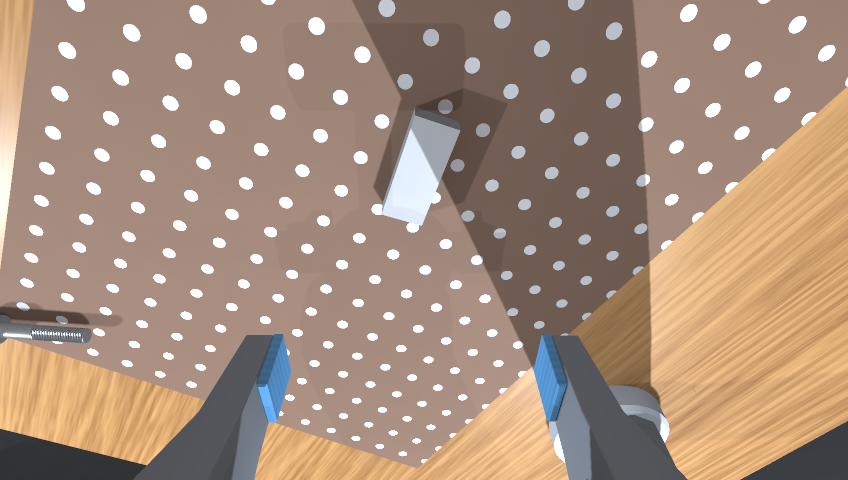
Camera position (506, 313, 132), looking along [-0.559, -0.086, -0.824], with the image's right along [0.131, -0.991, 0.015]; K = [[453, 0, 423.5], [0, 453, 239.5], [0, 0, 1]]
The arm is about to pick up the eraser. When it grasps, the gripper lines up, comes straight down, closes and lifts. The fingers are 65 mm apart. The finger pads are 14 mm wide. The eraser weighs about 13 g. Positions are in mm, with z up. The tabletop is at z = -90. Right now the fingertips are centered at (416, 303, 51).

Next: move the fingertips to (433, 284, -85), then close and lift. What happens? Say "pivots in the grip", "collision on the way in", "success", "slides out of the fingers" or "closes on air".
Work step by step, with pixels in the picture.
Open fingertips: (391, 115) and (523, 117)
Their height above the table: 5 mm
Way in: clear.
The fingers overlap it by 8 mm from their tips.
They meet a corner or a slope.
That's too steep for friction to hold.
Answer: slides out of the fingers

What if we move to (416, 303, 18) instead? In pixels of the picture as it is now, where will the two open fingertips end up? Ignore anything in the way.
(312, 271) and (514, 272)

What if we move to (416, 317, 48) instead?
(237, 339) and (484, 339)

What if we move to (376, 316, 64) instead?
(236, 477) and (464, 475)
